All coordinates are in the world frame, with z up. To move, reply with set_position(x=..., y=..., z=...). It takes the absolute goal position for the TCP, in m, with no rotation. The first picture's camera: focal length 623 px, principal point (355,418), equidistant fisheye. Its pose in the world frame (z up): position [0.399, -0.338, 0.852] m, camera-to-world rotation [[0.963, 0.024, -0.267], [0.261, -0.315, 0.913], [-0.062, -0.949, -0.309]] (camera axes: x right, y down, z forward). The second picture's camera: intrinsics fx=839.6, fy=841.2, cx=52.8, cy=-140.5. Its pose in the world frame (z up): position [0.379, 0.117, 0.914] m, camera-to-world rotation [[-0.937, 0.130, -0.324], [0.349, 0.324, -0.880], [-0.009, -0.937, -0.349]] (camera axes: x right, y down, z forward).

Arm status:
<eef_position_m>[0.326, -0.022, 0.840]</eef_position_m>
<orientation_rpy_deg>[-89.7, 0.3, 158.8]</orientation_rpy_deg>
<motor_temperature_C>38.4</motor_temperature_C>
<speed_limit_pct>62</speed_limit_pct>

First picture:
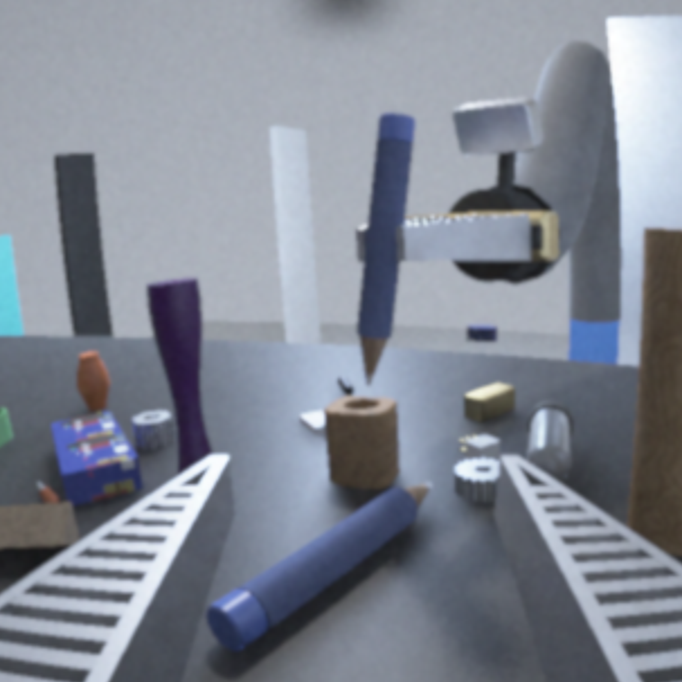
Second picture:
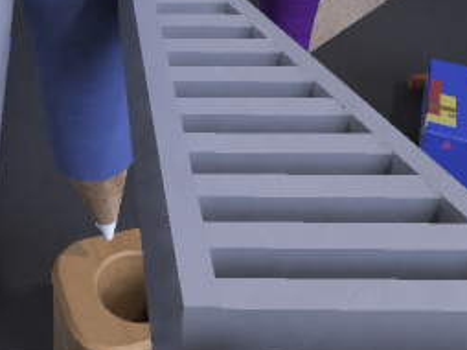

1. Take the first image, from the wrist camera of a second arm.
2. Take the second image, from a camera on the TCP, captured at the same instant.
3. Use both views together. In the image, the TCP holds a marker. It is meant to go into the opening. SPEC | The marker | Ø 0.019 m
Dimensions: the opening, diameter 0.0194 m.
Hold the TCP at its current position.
set_position(x=0.326, y=-0.022, z=0.840)
